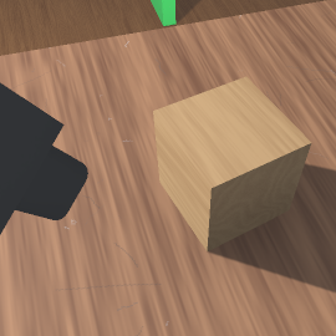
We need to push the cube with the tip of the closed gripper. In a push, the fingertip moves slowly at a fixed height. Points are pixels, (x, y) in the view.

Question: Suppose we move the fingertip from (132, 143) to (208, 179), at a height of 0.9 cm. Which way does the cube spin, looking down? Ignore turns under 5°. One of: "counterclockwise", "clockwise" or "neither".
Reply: counterclockwise
